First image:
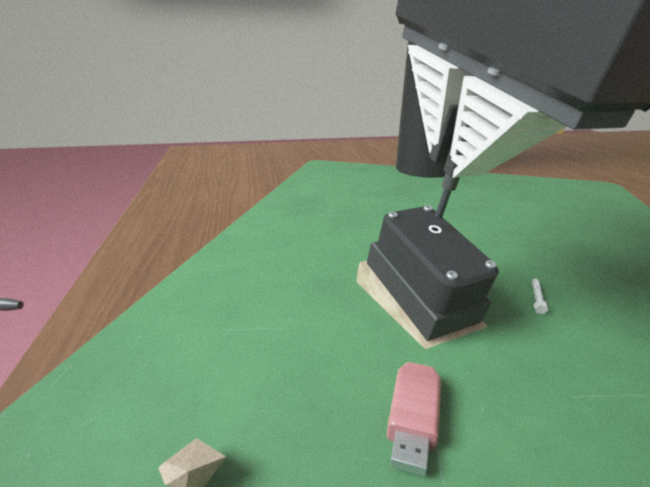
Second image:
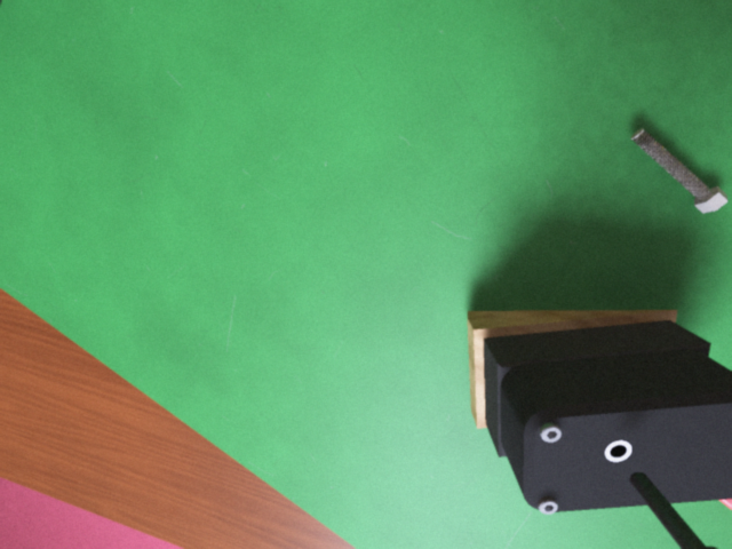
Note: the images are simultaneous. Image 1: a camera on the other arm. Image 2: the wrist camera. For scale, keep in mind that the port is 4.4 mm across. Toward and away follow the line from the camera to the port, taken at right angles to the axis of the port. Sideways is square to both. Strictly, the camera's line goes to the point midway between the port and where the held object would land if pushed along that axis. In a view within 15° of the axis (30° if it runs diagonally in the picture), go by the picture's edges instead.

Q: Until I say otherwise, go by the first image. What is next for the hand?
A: It's lined up and straight, so guide it straight in.
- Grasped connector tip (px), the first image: (438, 217)
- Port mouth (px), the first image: (435, 229)
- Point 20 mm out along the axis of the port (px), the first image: (446, 197)
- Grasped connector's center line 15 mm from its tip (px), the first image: (447, 192)
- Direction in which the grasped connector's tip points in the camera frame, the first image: [-0.10, 0.77, 0.62]
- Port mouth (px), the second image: (618, 451)
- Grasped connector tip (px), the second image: (636, 476)
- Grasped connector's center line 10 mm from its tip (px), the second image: (669, 518)
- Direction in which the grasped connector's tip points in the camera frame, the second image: [0.00, -0.31, 0.95]
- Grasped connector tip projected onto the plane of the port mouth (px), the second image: (616, 451)
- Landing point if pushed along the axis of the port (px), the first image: (434, 228)
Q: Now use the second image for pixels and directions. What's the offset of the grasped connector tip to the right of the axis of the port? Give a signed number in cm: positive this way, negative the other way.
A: -0.05
